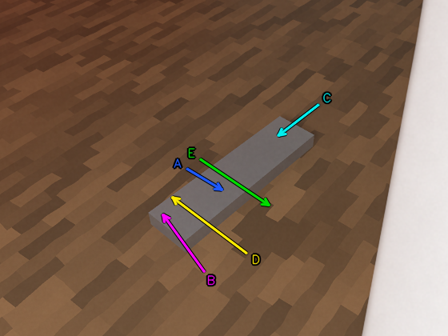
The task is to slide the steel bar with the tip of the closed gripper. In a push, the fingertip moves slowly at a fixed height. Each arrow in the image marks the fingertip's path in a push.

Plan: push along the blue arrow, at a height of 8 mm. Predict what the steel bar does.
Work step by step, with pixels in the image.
The push goes from (187, 168) to (221, 189).
In the image, it goes mostly right.
The center of mass is at (238, 176).
The push's line passes below the center of mass.
Pushing right, below the center of mass, turns it counterclockwise.
Answer: It slides, and turns counterclockwise by about 20° (seen from above).
